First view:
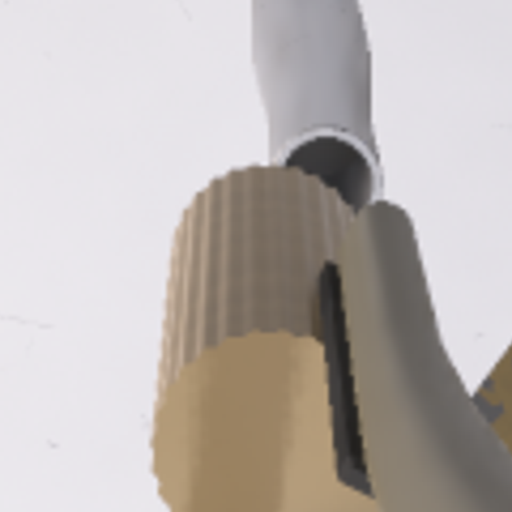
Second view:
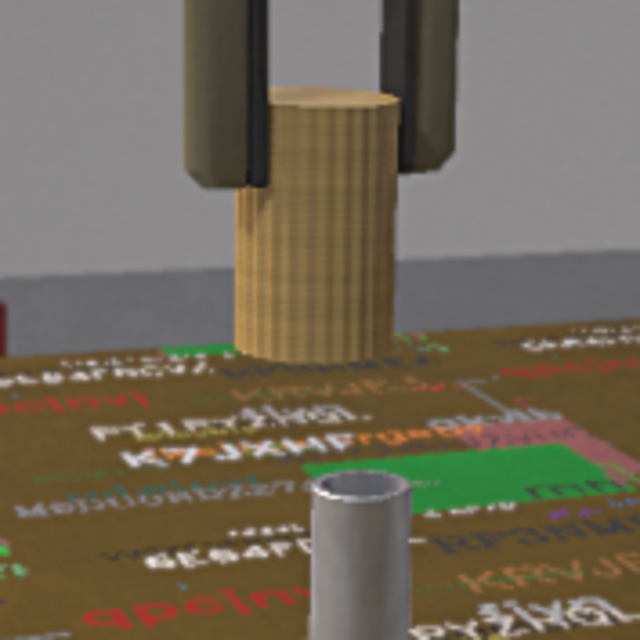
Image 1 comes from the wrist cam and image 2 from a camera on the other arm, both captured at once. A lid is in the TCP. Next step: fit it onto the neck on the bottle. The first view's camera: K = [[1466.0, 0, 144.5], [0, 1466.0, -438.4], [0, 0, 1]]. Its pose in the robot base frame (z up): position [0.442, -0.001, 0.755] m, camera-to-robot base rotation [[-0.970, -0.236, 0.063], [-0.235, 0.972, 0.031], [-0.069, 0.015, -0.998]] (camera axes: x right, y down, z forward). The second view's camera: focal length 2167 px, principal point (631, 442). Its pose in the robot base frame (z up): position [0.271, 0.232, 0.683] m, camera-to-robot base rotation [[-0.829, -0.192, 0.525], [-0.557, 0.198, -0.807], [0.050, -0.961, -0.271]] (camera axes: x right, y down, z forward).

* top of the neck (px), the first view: (327, 182)
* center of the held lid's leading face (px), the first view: (269, 261)
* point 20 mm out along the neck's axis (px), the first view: (340, 287)
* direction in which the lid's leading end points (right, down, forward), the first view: [0.07, -0.02, 1.00]
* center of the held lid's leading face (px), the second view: (314, 345)
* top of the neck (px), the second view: (362, 484)
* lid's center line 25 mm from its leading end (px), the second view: (317, 114)
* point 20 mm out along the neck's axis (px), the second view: (365, 306)
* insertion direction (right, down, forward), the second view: [-0.05, 0.96, 0.27]
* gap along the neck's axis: 15.0 mm
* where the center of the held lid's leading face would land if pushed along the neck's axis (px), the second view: (313, 477)
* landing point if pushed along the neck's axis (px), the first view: (266, 185)
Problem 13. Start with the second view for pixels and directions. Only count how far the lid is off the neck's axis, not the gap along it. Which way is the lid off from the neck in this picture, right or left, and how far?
Left, 5.4 mm
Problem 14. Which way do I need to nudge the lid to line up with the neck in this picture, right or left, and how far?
Right, 5.4 mm
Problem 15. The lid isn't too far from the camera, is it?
Yes, it is.
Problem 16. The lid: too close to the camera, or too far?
Too far
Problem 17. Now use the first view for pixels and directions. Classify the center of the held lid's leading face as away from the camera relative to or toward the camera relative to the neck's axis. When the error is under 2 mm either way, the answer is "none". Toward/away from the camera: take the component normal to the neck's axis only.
none
